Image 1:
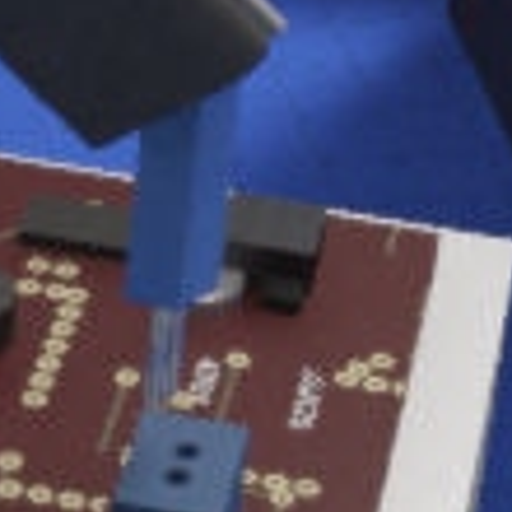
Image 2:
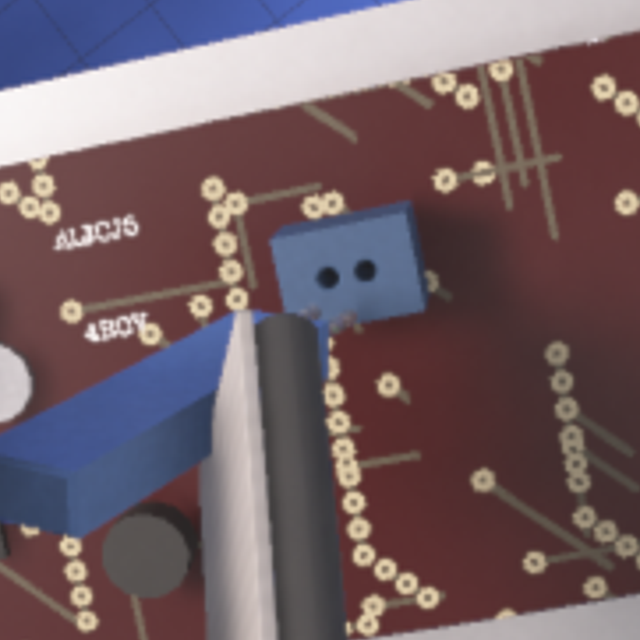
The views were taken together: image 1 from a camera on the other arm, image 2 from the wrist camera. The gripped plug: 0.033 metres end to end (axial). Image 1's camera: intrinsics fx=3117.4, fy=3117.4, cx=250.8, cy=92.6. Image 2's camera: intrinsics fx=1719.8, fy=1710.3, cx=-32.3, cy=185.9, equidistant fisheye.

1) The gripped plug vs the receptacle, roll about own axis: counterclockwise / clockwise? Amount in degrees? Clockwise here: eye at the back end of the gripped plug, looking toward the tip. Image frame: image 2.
Clockwise, 13 degrees
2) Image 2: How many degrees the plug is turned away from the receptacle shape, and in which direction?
13° clockwise
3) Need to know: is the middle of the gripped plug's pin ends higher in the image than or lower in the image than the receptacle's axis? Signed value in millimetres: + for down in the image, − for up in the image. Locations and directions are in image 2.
+2.0
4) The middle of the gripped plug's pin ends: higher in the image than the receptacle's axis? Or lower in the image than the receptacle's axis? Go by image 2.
Lower
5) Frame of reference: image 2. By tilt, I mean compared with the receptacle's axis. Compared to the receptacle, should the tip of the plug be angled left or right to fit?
Left.
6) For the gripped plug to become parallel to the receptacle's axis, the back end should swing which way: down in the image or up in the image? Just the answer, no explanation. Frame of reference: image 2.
Up
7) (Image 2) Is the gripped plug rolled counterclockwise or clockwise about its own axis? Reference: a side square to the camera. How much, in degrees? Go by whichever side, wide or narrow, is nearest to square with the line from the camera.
Clockwise, 35 degrees
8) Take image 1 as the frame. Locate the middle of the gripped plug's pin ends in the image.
x=160, y=400
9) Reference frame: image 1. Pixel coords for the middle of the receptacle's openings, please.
x=182, y=463
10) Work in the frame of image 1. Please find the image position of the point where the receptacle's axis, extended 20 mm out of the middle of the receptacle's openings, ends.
x=207, y=185
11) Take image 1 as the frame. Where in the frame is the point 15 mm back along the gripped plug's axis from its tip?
x=186, y=154
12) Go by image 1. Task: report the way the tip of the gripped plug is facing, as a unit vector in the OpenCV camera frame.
[-0.11, 0.98, 0.18]
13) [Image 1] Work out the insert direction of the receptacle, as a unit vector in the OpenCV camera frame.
[-0.08, 0.85, 0.53]
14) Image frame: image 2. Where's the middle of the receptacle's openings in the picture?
x=347, y=274
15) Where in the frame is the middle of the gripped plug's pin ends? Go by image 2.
x=332, y=314
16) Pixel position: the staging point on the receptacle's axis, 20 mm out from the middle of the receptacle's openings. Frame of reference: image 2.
x=314, y=331
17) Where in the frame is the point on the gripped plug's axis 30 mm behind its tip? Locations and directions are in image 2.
x=61, y=472
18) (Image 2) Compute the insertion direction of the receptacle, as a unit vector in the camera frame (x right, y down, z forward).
[0.30, -0.10, 0.95]
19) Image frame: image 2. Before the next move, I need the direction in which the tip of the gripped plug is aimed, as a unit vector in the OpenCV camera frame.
[0.61, -0.20, 0.76]
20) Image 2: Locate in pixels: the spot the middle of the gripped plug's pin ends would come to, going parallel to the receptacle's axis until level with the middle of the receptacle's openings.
x=337, y=304
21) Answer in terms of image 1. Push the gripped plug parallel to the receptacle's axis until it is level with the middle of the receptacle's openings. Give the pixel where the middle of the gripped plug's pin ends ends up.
x=156, y=447
